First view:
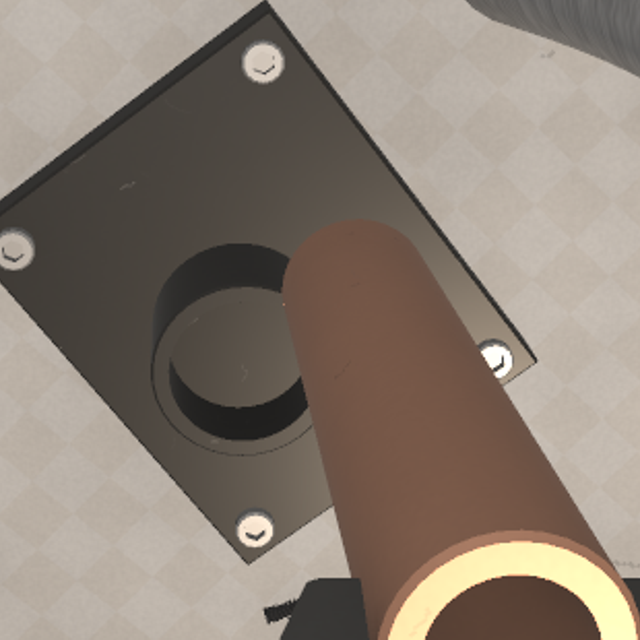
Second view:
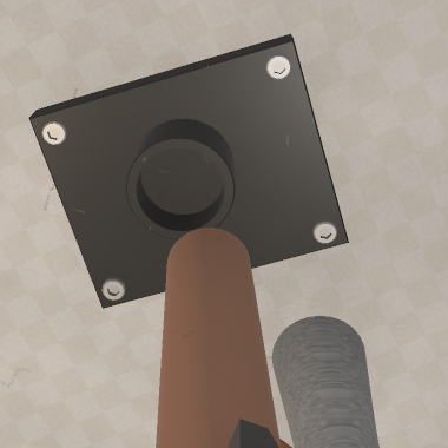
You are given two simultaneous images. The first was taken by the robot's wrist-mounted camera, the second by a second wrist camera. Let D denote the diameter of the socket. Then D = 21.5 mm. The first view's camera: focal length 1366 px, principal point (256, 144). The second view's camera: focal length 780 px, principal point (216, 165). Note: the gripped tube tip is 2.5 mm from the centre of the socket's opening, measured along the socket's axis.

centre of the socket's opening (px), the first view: (244, 372)
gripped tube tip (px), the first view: (355, 290)
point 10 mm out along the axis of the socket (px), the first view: (248, 403)
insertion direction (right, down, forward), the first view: [-0.06, -0.26, 0.96]
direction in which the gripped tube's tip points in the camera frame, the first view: [-0.06, -0.21, 0.98]
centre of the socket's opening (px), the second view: (180, 190)
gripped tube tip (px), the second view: (208, 265)
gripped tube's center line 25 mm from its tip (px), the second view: (211, 317)
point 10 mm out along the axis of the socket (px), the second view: (177, 204)
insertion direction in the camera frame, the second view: [0.01, -0.31, 0.95]
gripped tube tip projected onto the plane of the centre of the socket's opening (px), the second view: (209, 261)
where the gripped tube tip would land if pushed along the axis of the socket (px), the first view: (353, 284)
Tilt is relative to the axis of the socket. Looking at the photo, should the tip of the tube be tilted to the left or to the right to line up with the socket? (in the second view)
To the right.
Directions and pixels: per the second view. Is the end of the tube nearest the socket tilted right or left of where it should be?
left
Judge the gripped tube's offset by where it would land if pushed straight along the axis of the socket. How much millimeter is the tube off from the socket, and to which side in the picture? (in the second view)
8.9 mm to the right
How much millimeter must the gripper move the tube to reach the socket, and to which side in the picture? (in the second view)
8.9 mm to the left
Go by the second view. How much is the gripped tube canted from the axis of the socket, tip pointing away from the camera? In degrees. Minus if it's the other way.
-1
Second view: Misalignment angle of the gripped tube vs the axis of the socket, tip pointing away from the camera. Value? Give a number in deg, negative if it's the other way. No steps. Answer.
-1
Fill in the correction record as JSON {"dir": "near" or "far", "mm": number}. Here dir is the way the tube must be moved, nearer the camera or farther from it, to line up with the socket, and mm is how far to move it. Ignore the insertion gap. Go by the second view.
{"dir": "near", "mm": 18.1}
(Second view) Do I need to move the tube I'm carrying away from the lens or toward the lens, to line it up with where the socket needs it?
I need to move it toward the lens.
